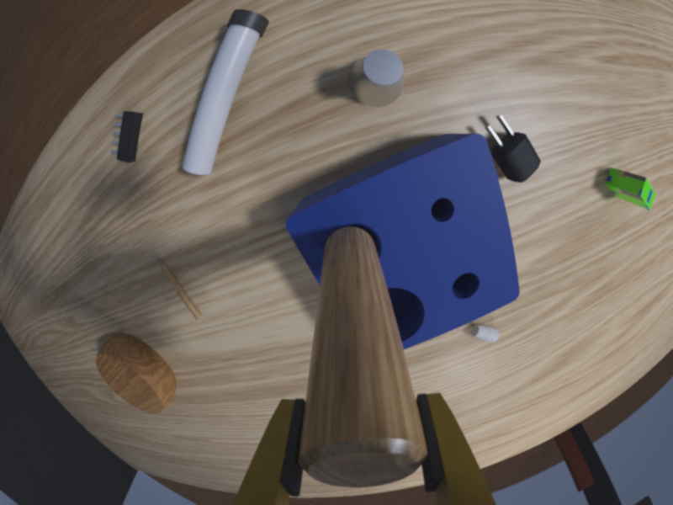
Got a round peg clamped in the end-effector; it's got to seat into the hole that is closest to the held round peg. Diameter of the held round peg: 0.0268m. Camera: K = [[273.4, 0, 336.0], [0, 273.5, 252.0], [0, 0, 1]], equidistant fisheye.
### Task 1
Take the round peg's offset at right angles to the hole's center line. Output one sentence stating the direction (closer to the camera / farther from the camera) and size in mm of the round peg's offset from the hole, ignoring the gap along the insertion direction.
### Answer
The round peg is 1.3 mm closer to the camera.

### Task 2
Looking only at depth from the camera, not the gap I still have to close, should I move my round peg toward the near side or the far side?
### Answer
Toward the far side.

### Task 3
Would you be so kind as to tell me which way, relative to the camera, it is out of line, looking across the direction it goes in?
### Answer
Toward the camera

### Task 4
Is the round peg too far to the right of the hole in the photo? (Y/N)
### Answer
N
